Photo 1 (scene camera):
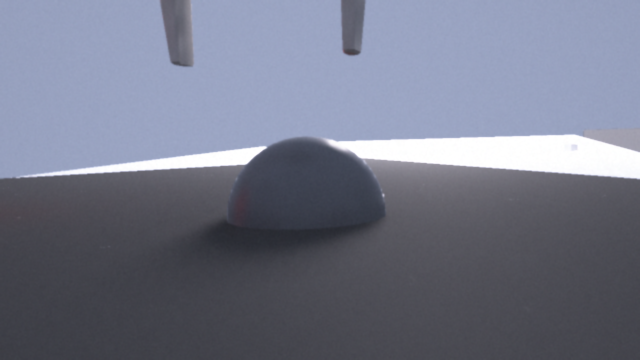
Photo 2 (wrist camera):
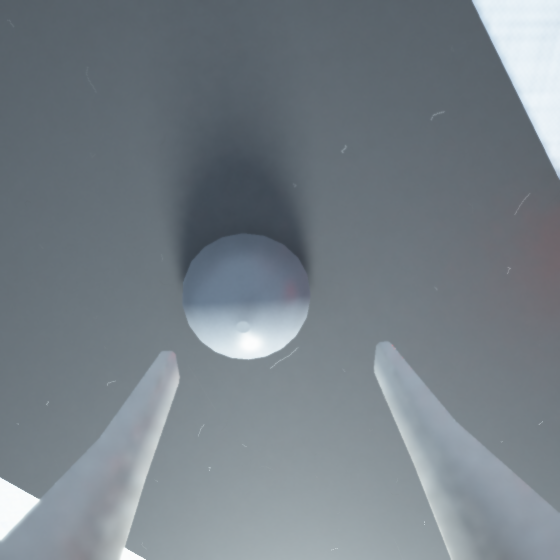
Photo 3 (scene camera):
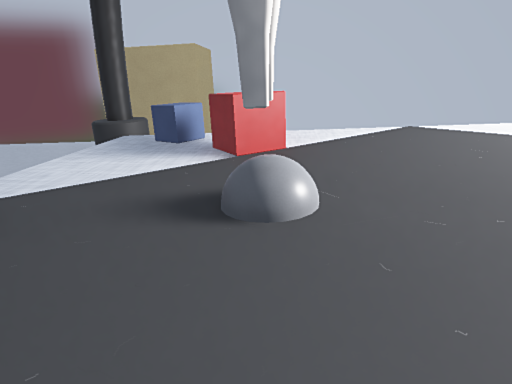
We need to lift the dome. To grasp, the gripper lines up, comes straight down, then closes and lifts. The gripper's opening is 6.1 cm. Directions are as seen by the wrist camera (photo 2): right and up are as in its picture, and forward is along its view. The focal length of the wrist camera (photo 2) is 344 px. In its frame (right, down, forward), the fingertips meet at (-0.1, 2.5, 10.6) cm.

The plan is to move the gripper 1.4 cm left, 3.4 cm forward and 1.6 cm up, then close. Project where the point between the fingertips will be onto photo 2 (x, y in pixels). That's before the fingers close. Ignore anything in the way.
(243, 301)

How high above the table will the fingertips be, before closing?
1.9 cm

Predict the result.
It slips out of the fingers as they lift.
